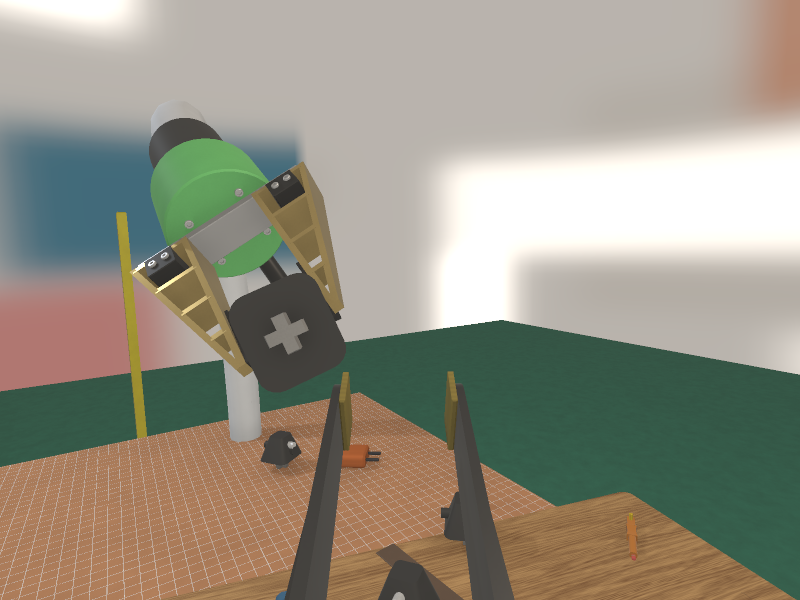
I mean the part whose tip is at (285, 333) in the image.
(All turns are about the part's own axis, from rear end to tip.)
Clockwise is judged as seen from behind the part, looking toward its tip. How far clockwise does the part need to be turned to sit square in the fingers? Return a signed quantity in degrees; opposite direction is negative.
10.0
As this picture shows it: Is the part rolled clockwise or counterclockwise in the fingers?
clockwise
